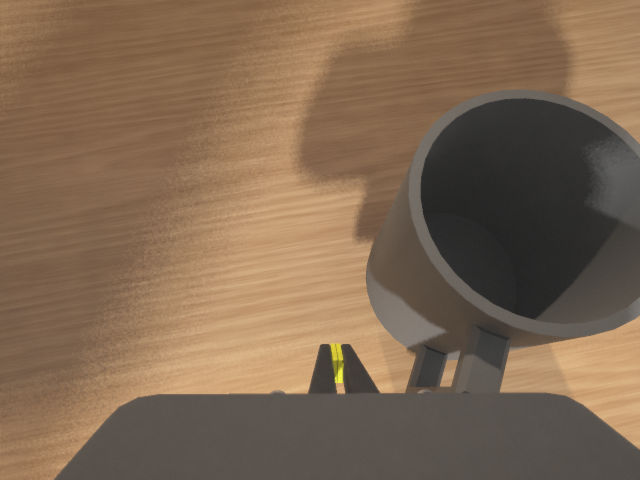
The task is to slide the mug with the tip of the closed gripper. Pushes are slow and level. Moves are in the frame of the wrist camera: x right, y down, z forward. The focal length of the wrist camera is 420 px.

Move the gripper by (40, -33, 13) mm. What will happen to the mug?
It slides, and turns clockwise by about 10° (seen from above).

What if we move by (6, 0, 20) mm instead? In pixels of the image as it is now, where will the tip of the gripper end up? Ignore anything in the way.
(348, 341)

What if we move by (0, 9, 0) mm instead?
(335, 378)

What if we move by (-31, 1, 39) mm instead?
(264, 333)

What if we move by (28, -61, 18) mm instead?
(401, 195)

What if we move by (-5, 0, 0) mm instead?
(322, 354)

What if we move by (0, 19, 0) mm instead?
(335, 404)
